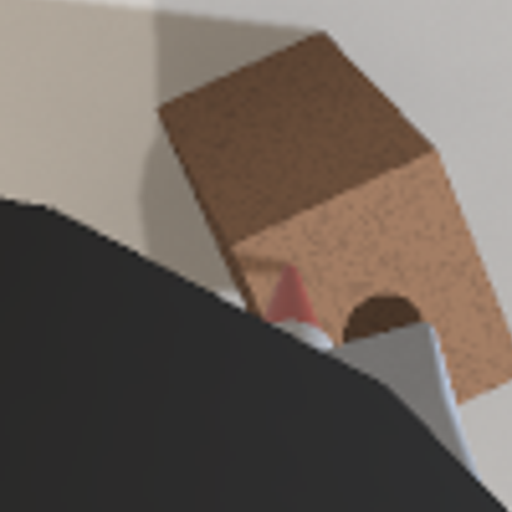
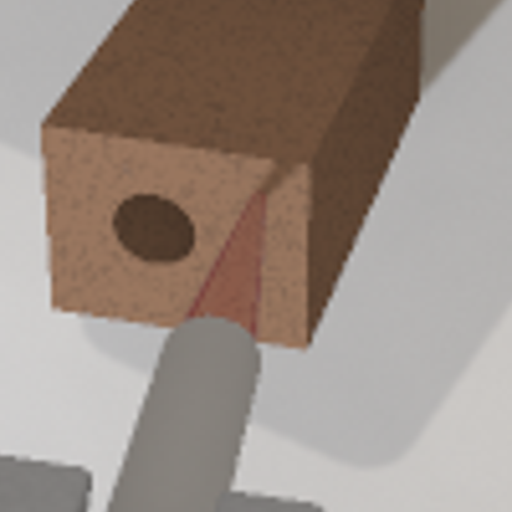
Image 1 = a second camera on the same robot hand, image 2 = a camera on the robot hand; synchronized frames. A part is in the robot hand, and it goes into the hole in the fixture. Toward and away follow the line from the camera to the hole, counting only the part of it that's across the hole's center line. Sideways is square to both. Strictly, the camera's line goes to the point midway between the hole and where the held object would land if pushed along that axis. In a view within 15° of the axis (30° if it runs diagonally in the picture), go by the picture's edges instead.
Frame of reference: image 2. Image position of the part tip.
[259, 196]
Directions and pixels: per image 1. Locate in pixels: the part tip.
[289, 269]
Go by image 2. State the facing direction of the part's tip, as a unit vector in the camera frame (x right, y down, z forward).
[-0.04, -0.32, 0.95]
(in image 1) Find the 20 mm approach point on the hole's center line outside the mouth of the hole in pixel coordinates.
[441, 417]
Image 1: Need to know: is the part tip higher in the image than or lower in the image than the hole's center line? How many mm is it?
7.6 mm higher
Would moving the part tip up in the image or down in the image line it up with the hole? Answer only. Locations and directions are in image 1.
Down
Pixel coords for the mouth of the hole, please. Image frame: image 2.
[154, 229]
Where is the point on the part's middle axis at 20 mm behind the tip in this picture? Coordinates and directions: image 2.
[229, 299]
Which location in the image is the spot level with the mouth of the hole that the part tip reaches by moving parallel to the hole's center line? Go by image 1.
[289, 268]
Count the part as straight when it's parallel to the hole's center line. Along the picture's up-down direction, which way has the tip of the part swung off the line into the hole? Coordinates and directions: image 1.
Downward
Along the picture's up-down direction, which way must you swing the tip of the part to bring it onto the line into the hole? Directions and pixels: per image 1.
Upward
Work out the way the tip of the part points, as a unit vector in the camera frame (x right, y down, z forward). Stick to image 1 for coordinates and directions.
[-0.01, -0.16, 0.99]
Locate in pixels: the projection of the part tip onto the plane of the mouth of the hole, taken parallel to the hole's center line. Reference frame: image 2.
[260, 195]
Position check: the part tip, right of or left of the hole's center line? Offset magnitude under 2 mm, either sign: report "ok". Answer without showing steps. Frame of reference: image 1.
Left
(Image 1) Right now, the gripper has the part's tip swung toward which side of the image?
Right
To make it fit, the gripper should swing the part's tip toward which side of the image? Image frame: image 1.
Left
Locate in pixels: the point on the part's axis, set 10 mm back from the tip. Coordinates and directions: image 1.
[289, 298]
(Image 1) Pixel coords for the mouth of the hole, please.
[383, 332]
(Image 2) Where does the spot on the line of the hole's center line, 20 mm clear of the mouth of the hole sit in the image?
[75, 360]
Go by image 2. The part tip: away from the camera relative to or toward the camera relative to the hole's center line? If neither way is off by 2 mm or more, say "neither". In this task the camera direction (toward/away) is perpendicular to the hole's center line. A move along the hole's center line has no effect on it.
Toward
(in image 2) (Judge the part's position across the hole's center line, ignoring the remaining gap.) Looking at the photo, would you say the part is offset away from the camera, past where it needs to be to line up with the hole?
No
